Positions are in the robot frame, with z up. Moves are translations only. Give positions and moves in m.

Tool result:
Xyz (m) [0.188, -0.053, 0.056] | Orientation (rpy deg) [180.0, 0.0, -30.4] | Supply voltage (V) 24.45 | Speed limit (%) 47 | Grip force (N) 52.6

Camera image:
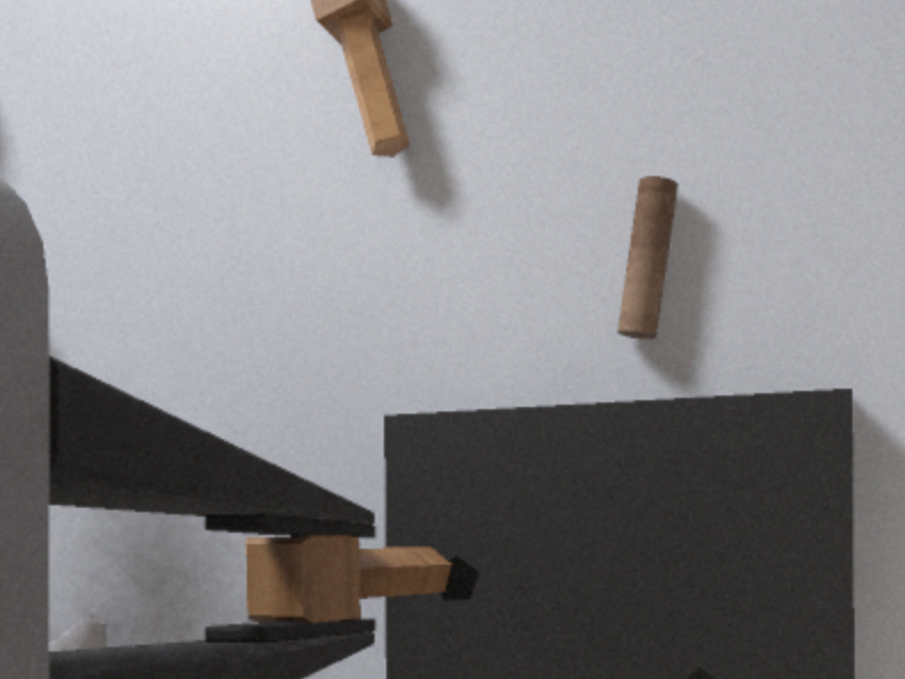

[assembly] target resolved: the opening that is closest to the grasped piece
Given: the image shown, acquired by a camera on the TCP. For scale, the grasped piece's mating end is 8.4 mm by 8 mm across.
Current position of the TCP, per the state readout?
[0.188, -0.053, 0.056]
